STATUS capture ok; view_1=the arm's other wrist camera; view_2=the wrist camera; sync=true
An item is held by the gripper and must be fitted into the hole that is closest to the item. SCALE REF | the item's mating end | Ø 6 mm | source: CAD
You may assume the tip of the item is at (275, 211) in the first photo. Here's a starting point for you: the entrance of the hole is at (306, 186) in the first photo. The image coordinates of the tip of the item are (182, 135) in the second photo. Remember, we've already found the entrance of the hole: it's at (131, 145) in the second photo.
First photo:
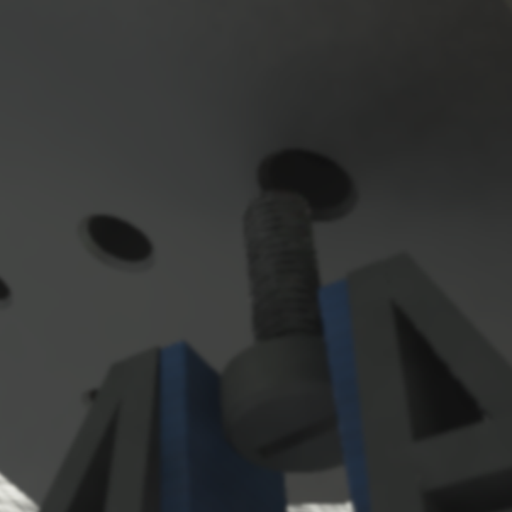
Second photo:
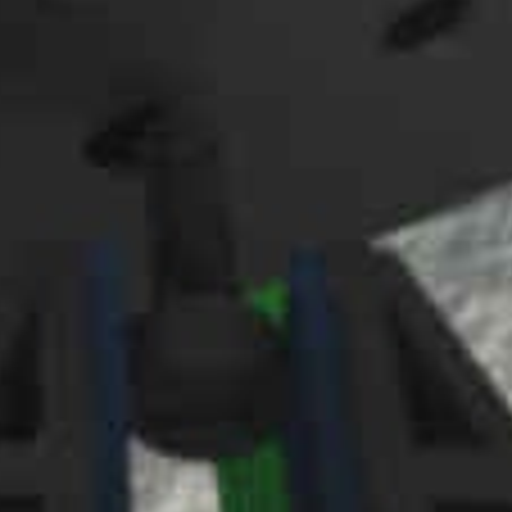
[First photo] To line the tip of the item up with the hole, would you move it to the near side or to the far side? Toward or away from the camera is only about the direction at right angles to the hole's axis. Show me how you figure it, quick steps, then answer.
The first photo: tip at (275, 211), hole at (306, 186)
The second photo: tip at (182, 135), hole at (131, 145)
Let g be the gap along the axis, d the offset away from the first photo's camera, and s the offset to the right in the first photo
s ≈ -1.6 mm
In the first photo it looks 3.1 mm out along the axis: 0.75 g + 0.66 d + 0.01 s = 3.1
In the second photo it looks 0.9 mm out along the axis: 0.88 g - 0.24 d - 0.41 s = 0.9
Solving: g = 1.2 mm, d = 3.4 mm
Final answer: Near side
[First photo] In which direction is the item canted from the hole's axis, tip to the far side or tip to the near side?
Far side
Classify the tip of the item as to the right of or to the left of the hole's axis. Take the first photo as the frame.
Left
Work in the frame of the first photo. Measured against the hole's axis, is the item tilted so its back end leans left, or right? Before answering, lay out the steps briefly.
Tip at (275, 211)
20 mm back along its center line: (300, 410)
If it were straight, that would be at (199, 403)
The difference has a component of 95.7 px right
At about 13.87 px/mm, that's 95.7 / 13.87 = 6.9 mm
Its back end leans asin(6.9 / 20) = 20° that way, so its tip points left
Final answer: Right
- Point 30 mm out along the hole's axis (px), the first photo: (186, 502)
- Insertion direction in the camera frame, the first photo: [0.39, -0.65, 0.65]
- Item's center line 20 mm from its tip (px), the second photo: (203, 385)
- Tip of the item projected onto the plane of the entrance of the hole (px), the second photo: (175, 122)
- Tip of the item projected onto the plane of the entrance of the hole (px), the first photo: (279, 202)
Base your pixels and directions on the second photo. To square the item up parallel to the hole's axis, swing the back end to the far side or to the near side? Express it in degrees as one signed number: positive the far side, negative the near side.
14
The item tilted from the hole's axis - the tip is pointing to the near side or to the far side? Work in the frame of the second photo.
Far side
